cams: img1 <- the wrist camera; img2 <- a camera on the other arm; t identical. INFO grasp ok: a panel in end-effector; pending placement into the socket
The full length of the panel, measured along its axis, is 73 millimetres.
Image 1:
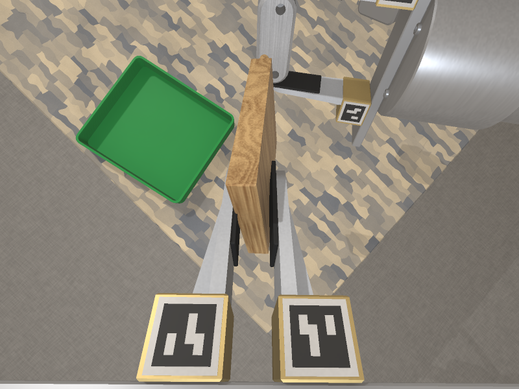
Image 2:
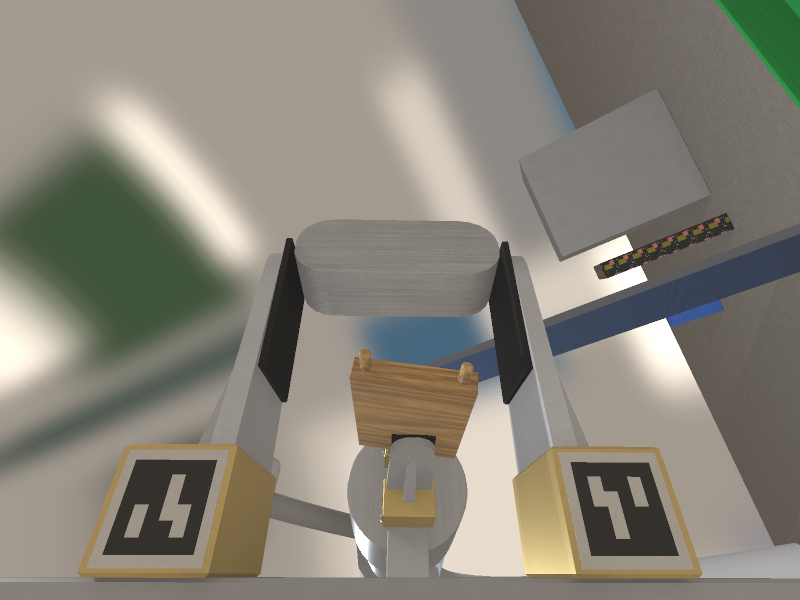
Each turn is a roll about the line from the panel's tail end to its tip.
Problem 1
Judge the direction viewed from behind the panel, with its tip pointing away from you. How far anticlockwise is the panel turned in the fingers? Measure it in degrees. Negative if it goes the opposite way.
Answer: 7
